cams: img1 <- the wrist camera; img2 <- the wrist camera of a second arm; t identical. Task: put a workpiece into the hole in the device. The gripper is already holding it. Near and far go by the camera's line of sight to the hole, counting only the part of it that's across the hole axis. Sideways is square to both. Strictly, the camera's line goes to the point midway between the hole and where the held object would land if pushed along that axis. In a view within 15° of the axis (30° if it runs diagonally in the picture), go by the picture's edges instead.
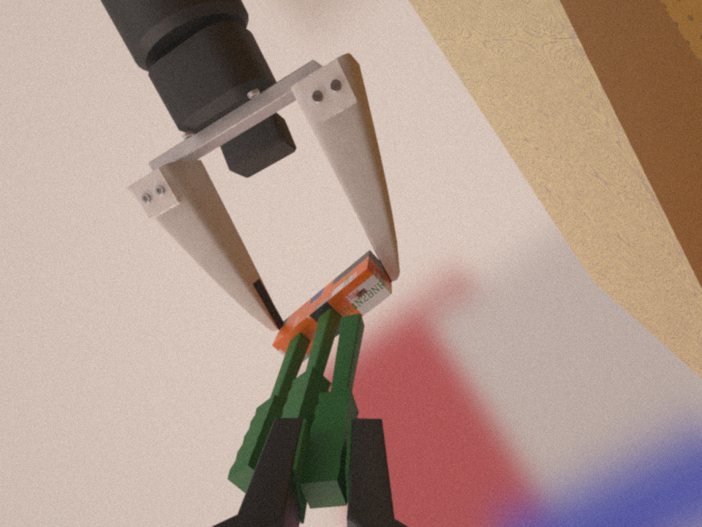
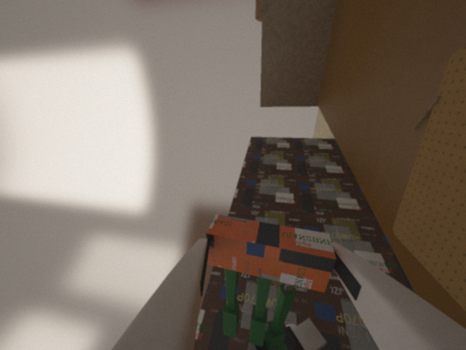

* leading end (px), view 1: (354, 315)
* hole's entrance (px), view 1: (361, 293)
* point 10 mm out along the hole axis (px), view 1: (359, 303)
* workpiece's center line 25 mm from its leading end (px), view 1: (347, 352)
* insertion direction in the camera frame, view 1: [0.09, -0.37, 0.92]
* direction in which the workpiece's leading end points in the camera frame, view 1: [0.10, -0.41, 0.91]
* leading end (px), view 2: (289, 283)
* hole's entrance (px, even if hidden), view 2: (302, 275)
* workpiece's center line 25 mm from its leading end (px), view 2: (282, 308)
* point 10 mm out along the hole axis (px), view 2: (299, 287)
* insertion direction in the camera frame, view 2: [0.01, -0.90, -0.44]
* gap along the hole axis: 11.9 mm
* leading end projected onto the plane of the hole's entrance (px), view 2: (292, 269)
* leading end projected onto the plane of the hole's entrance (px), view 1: (356, 302)

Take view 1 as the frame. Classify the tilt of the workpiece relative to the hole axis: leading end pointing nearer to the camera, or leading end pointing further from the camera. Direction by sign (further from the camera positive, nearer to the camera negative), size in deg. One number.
-3

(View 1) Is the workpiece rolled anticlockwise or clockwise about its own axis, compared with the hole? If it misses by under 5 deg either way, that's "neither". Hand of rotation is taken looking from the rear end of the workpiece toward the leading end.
clockwise

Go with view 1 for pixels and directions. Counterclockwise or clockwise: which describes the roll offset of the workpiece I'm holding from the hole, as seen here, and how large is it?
Clockwise, 28°.

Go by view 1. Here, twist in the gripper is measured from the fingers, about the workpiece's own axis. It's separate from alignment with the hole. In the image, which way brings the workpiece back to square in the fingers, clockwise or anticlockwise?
clockwise

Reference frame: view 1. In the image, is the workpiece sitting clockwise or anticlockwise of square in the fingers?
anticlockwise

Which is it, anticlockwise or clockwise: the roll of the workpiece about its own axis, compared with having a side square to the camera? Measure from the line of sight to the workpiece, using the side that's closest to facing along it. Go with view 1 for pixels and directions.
anticlockwise

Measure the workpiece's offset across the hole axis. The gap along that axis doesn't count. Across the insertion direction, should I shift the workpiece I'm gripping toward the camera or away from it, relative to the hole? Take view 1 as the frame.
I should shift it toward the camera.

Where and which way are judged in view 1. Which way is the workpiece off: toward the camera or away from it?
Away from the camera, 4.9 mm.

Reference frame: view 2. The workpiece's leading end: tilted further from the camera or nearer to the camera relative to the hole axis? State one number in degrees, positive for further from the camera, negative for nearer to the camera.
-1

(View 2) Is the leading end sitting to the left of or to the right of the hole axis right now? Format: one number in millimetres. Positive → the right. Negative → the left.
-5.0

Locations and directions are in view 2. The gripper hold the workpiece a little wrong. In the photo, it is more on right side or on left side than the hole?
Left side
